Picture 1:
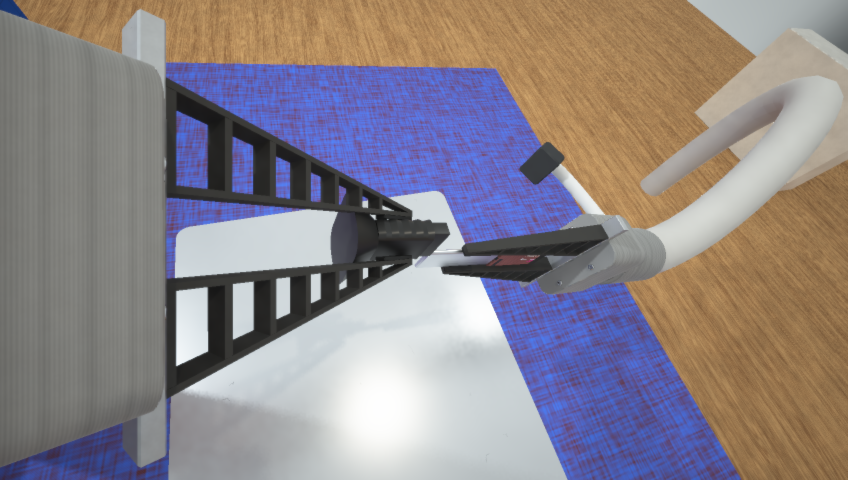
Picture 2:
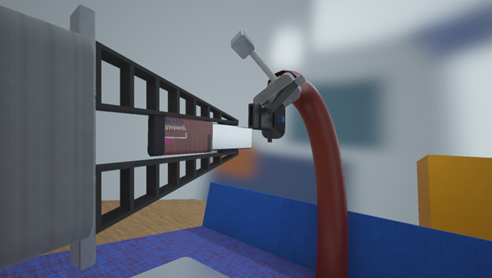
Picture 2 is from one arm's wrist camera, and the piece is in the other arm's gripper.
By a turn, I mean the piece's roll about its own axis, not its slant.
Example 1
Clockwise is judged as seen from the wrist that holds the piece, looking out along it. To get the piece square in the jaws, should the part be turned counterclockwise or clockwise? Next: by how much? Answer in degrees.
30° clockwise
